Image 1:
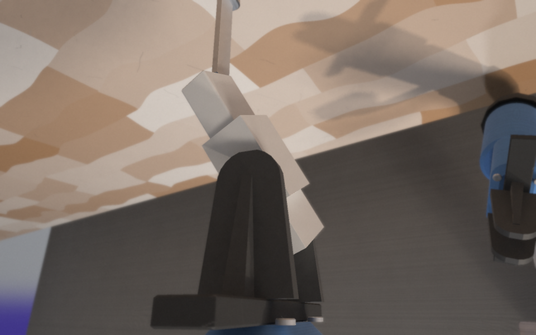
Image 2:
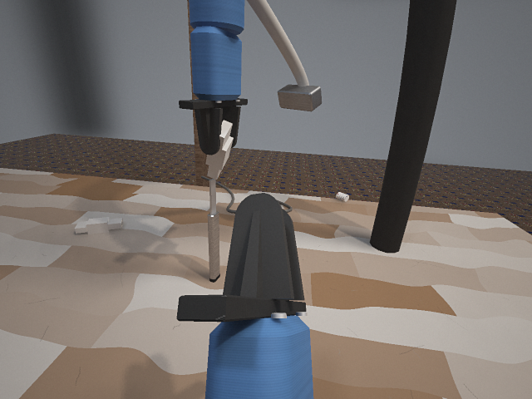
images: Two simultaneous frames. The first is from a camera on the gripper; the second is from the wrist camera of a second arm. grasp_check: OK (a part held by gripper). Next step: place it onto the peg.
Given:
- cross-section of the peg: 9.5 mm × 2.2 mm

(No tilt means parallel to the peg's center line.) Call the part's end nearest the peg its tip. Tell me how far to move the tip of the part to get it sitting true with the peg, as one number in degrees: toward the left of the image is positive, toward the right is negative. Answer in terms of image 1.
-34°

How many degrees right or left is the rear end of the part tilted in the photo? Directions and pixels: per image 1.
34° right.

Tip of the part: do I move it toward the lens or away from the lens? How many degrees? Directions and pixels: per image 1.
Away from the lens, 9°

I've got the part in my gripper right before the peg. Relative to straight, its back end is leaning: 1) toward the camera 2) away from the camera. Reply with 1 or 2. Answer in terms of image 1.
2

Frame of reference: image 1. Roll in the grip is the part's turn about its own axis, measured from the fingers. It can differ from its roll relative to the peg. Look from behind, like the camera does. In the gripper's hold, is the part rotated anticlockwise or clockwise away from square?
It's rotated anticlockwise by 18 degrees.

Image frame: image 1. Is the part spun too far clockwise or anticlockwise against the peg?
anticlockwise

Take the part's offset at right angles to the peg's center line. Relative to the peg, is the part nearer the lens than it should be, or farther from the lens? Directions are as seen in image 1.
Nearer

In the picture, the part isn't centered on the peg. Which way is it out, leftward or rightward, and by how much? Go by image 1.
Leftward, 4.7 mm

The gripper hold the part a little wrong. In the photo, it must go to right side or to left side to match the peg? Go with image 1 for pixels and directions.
Right side

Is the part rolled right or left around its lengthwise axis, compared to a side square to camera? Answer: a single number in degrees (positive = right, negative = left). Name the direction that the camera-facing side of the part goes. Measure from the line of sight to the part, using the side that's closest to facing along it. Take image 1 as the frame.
-25

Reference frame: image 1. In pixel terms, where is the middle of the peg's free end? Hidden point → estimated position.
(220, 79)

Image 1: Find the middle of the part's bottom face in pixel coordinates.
(207, 82)

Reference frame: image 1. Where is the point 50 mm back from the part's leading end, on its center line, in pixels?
(282, 205)

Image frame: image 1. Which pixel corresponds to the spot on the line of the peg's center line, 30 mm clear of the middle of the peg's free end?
(215, 152)

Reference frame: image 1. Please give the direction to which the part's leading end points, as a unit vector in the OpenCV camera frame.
[-0.52, -0.85, 0.10]

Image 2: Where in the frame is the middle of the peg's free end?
(212, 179)

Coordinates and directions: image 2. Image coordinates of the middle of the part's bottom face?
(215, 172)

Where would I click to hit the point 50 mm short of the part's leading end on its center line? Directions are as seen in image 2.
(221, 139)

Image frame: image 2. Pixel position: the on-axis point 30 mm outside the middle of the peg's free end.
(211, 152)

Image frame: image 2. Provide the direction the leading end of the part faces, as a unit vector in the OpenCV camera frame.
[-0.28, 0.54, 0.80]

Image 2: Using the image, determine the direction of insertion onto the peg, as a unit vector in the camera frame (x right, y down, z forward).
[-0.06, 0.92, 0.39]

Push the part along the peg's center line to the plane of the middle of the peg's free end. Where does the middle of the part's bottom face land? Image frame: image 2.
(215, 177)

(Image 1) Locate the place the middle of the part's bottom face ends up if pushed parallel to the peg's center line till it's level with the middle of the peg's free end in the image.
(208, 68)

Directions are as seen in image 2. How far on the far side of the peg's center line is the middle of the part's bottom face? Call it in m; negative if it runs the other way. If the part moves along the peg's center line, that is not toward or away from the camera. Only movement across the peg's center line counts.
0.0068

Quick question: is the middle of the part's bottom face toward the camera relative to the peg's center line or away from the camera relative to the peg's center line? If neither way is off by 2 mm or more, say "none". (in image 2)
away
